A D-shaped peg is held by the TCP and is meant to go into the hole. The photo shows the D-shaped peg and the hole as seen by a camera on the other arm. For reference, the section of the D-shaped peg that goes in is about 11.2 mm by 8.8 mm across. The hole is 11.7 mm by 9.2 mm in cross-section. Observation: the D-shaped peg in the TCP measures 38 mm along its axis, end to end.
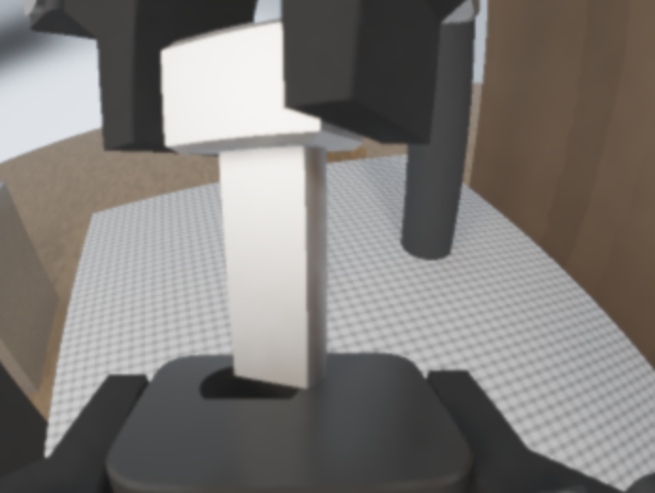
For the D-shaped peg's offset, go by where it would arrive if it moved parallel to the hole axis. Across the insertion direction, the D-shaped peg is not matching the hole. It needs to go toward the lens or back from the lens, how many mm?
Toward the lens, 3.2 mm.
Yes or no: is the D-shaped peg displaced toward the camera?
No
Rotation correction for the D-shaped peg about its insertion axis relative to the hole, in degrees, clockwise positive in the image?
-24
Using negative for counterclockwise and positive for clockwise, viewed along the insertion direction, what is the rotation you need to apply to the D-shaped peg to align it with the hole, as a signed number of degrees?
-24°
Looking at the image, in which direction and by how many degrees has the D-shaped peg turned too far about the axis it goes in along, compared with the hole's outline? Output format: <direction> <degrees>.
clockwise 24
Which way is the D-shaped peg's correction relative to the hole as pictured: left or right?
Left
